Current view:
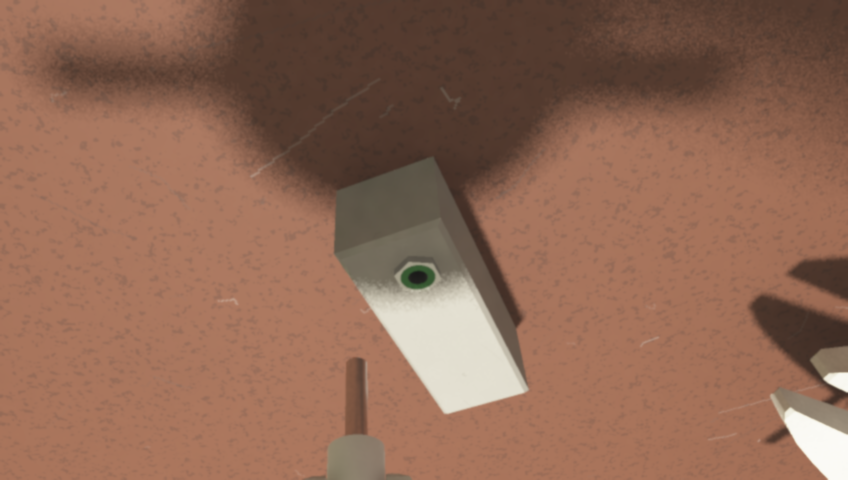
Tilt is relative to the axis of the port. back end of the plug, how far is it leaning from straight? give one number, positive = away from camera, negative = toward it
+3°
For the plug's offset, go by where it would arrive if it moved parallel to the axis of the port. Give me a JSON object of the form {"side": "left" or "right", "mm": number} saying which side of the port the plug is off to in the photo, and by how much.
{"side": "left", "mm": 13}
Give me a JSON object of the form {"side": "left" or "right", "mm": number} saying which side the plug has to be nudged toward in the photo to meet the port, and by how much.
{"side": "right", "mm": 13}
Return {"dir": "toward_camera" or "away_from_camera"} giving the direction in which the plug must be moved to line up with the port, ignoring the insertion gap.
{"dir": "away_from_camera"}
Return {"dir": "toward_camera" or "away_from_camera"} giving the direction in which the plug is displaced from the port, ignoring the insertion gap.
{"dir": "toward_camera"}
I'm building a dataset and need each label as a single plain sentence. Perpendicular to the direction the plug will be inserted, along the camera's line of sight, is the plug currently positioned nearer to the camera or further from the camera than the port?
It is positioned nearer to the camera.
